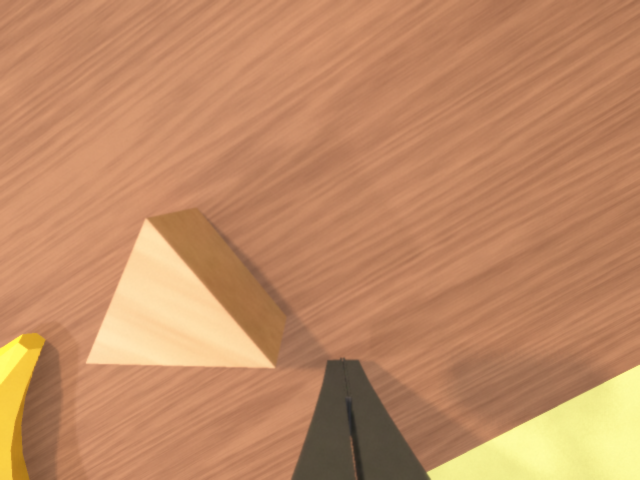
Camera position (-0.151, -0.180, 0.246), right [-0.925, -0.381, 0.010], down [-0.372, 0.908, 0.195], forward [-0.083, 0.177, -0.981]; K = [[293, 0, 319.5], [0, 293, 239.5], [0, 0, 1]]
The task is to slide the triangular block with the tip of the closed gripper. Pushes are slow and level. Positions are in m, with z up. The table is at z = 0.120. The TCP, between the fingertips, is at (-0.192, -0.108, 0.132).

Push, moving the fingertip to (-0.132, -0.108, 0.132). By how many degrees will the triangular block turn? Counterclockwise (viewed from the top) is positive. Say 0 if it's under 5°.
0
